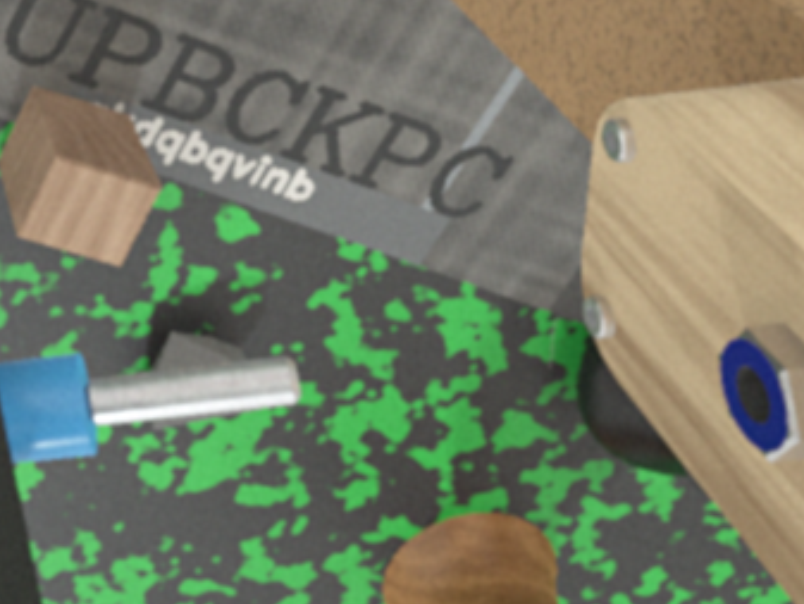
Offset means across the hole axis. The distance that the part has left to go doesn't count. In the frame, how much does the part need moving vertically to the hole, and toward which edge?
5.2 mm, toward the bottom edge
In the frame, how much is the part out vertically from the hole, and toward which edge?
5.2 mm, toward the top edge
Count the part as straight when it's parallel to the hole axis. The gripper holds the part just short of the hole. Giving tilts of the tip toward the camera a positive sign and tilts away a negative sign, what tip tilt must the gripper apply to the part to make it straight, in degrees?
-13°
